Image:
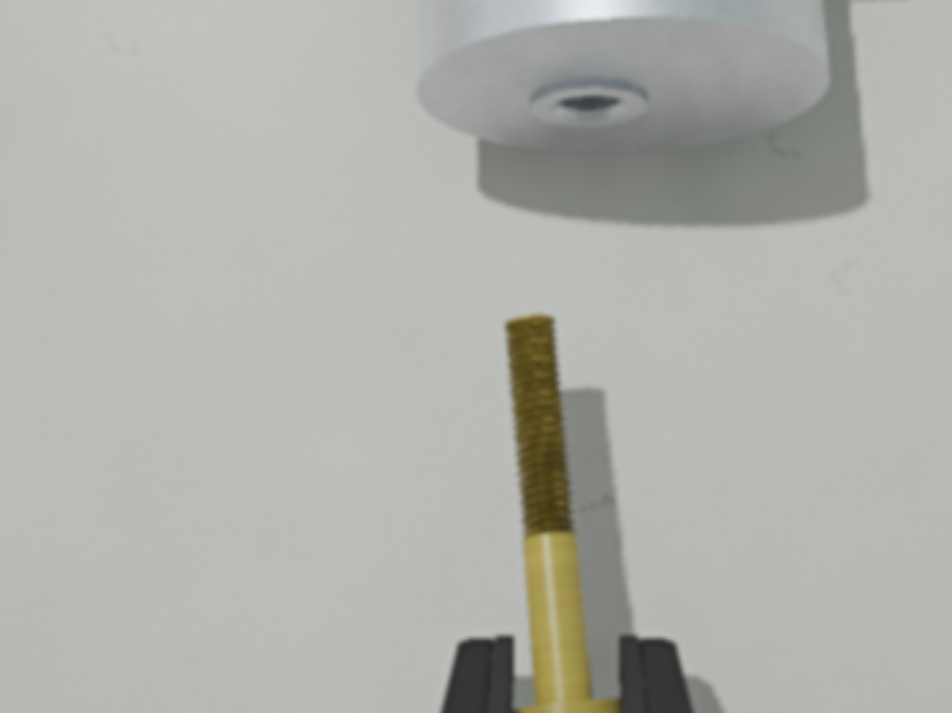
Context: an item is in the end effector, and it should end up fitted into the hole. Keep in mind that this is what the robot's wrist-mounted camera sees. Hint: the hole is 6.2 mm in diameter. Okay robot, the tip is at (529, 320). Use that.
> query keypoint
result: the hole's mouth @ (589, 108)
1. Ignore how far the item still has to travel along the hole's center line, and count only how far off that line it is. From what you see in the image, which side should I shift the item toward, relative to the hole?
The right

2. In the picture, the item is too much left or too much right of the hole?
Too much left

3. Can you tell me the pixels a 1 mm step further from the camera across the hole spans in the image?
3.3

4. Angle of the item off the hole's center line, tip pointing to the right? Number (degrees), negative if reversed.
-4

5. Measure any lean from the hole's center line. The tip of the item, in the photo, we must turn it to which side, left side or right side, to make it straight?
right

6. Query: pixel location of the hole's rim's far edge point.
(589, 118)

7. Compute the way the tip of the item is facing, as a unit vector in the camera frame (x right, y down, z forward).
[-0.10, -0.88, 0.46]

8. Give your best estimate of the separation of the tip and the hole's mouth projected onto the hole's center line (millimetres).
19.8

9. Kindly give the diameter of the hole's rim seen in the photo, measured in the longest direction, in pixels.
64

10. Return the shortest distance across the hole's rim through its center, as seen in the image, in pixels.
20

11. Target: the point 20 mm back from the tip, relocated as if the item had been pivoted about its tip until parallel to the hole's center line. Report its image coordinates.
(532, 550)

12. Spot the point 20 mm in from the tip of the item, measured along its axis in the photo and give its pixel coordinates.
(550, 548)

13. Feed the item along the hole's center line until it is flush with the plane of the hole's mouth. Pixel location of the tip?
(526, 116)

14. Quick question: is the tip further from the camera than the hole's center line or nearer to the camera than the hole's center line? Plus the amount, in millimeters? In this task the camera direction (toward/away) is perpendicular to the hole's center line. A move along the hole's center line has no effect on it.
2.0 mm further

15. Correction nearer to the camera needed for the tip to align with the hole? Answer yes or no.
yes

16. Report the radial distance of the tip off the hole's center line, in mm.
6.4
